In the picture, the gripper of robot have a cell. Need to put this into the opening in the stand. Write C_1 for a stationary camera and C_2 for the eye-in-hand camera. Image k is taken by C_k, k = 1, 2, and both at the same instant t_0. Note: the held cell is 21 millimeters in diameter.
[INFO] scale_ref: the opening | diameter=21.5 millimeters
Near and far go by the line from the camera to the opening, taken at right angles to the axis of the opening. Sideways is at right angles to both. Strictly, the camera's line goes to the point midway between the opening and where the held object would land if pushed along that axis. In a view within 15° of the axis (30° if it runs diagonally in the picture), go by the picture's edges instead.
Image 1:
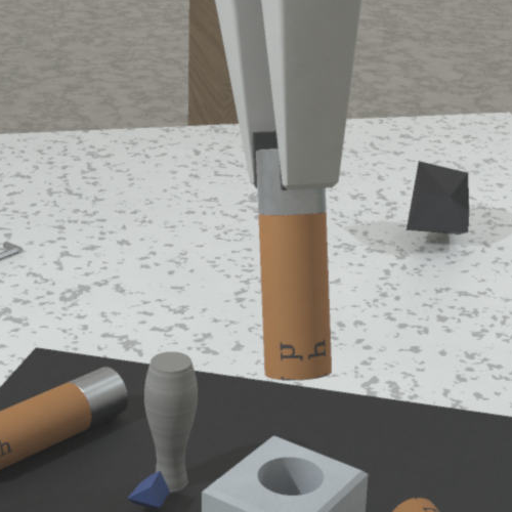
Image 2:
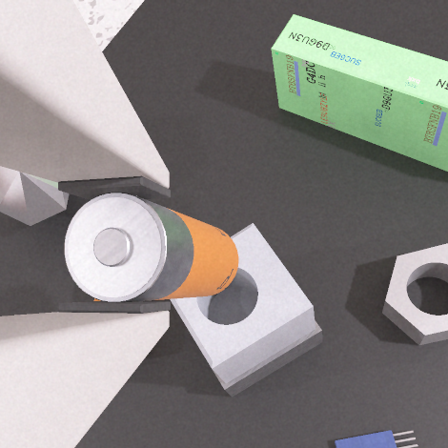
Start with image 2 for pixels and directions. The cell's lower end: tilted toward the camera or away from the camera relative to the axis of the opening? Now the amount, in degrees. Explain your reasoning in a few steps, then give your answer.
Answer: Lower end at (203, 260)
50 mm back along its center line: (147, 252)
If it were straight, that would be at (160, 183)
The difference has a component of 49.3 px toward the camera
At about 4.0 px/mm, that's 49.3 / 4.0 = 12.3 mm
Its rear end leans asin(12.3 / 50) = 14° that way, so its lower end points away from the camera
So: Away, 14°

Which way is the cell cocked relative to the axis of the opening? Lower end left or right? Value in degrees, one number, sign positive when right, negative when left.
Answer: 11

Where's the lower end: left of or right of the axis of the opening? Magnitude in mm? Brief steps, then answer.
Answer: Lower end at (203, 260), opening at (226, 295)
Gap along the axis ≈ 36.6 mm
Pushed straight in, it lands at (223, 297)
Its miss has a component of 4.2 px left
Scale that way ≈ 2.9 px/mm
Offset = 4.2 / 2.9 = 1.4 mm
So: Left, 1.4 mm

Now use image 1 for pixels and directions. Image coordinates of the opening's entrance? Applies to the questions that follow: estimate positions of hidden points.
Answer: (290, 475)

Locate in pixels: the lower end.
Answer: (298, 374)

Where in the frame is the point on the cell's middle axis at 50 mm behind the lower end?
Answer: (292, 213)

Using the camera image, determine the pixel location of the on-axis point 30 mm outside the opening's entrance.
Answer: (294, 394)

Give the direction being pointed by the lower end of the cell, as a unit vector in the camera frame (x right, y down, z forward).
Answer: [0.04, 1.00, 0.06]

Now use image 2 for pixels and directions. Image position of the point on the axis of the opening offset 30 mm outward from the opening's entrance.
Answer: (211, 265)

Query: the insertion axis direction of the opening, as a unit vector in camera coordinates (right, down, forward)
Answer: [0.29, 0.31, 0.91]

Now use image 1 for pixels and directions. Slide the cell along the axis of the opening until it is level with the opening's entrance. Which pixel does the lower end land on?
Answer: (293, 473)

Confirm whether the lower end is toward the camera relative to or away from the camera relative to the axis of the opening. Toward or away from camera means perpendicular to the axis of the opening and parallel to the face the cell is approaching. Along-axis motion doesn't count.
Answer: Away

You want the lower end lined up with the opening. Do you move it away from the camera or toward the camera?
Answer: Toward

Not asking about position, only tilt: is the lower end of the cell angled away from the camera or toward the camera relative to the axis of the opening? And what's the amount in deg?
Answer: Toward, 18°

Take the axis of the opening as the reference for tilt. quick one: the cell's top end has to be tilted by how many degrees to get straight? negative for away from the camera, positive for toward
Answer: +18°

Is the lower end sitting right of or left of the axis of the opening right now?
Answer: Right

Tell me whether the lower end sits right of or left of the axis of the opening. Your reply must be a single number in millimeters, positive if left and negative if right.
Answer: -0.8
